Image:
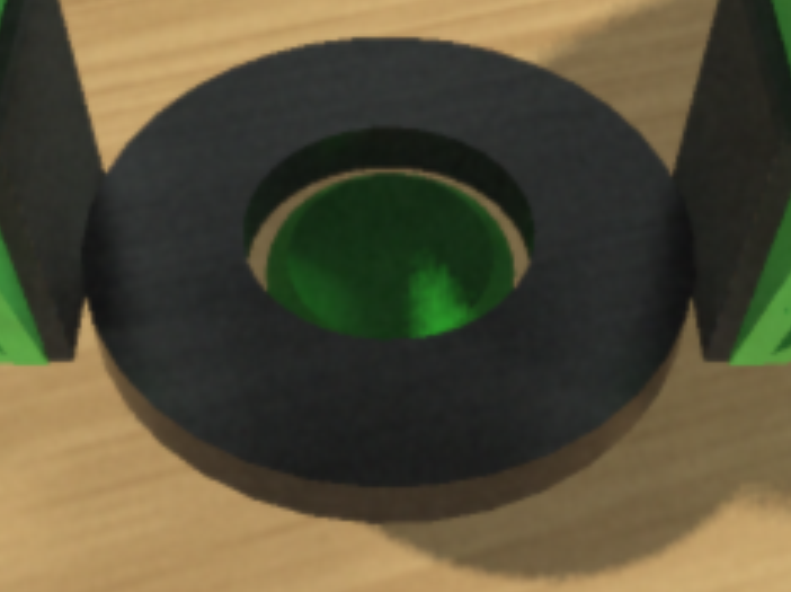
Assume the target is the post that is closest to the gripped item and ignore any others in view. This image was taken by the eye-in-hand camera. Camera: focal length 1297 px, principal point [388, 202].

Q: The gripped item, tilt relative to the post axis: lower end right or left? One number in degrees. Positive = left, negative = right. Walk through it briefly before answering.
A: Lower end at [388, 266]
10 mm back along its center line: [389, 176]
If it were straight, that would be at [388, 185]
The difference has a component of 0.4 px right
At about 13.48 px/mm, that's 0.4 / 13.48 = 0.0 mm
Its top leans asin(0.0 / 10) = 0° that way
Answer: 0

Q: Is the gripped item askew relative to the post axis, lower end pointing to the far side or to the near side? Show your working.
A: If it were straight, the gripped item would be seen about 36° from end-on
It's seen about 42° from end-on
Its top leans 42 - 36 = 6° to the far side, so its lower end points to the near side
Answer: Near side

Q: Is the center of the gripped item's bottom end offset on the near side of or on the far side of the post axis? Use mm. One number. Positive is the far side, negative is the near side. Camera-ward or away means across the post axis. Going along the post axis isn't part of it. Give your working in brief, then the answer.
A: Lower end at [388, 266], post at [390, 253]
Gap along the axis ≈ 6.5 mm
Pushed straight on, it lands at [388, 311]
Its miss has a component of 58.1 px to the near side
Scale that way ≈ 9.57 px/mm
Offset = 58.1 / 9.57 = 6.1 mm
Answer: -6.1

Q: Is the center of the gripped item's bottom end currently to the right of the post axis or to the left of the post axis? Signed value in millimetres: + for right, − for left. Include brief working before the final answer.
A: Lower end at [388, 266], post at [390, 253]
Gap along the axis ≈ 6.5 mm
Pushed straight on, it lands at [388, 311]
Its miss has a component of 1.7 px left
Scale that way ≈ 11.72 px/mm
Offset = 1.7 / 11.72 = 0.1 mm
Answer: -0.1

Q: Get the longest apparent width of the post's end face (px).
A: 205

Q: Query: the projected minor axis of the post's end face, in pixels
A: 164

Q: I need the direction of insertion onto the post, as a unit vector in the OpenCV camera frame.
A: [0.00, 0.63, 0.78]

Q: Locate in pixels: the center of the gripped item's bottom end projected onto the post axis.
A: [390, 206]
